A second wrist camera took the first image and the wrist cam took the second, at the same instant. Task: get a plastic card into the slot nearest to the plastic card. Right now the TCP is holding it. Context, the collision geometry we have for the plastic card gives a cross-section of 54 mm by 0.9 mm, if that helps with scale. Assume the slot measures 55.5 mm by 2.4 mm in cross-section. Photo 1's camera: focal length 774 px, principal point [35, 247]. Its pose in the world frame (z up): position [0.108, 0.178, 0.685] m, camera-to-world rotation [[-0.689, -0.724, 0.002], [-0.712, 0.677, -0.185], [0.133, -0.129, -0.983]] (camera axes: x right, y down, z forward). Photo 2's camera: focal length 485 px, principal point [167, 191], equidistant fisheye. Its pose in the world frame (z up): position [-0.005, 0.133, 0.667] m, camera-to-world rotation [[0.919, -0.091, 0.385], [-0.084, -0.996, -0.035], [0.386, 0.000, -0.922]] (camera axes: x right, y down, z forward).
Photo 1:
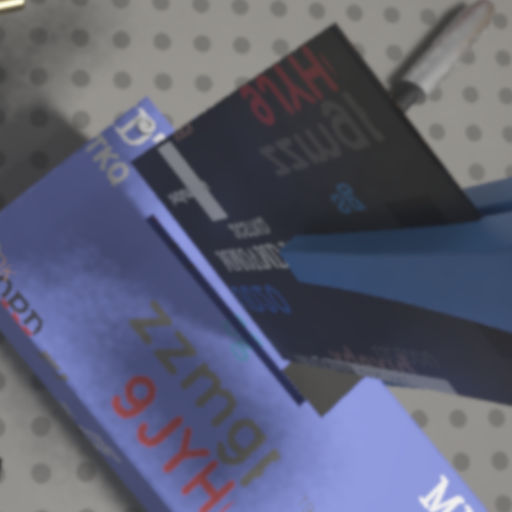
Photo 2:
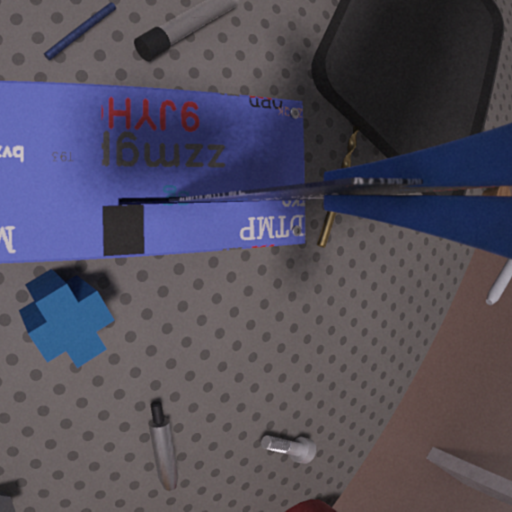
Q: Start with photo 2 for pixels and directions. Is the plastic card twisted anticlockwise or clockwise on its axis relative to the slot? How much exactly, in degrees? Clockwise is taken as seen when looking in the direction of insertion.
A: clockwise, 1 deg

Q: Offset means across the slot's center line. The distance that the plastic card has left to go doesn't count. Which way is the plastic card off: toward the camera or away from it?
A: Away from the camera, 12.9 mm.

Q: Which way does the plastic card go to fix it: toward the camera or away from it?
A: Toward the camera, 12.9 mm.

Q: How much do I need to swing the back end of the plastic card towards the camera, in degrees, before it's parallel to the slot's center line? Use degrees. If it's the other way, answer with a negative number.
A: -3

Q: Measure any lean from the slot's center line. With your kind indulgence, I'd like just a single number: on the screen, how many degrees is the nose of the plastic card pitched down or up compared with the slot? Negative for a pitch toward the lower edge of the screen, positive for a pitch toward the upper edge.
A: -3°

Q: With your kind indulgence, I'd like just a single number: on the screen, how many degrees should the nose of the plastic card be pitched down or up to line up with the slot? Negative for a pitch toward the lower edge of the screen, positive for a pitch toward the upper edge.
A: +3°
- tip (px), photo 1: [207, 260]
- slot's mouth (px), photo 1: [225, 309]
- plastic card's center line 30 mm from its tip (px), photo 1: [266, 253]
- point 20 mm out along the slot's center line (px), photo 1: [262, 305]
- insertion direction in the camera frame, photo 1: [-0.13, 0.13, 0.98]
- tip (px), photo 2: [243, 199]
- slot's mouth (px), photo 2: [194, 199]
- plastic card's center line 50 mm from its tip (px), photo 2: [337, 192]
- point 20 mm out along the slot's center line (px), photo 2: [222, 200]
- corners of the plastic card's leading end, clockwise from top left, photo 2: [172, 199], [304, 197], [304, 200], [172, 201]
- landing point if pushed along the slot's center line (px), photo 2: [226, 199]
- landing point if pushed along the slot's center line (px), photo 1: [190, 265]

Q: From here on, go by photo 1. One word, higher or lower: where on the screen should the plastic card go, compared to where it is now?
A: lower

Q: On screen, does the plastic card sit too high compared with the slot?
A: Yes
